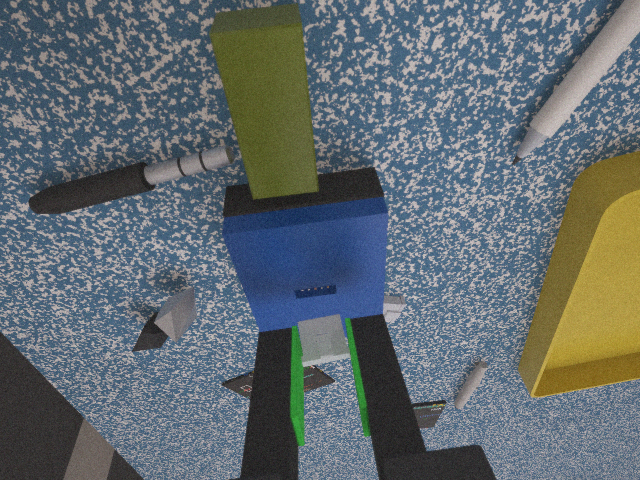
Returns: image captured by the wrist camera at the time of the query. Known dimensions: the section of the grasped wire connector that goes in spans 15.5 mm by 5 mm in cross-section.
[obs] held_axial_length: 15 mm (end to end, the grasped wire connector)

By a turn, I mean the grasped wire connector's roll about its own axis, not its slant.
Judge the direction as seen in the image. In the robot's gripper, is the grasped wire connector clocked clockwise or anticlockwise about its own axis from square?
clockwise
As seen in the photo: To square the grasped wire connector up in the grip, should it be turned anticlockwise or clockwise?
anticlockwise
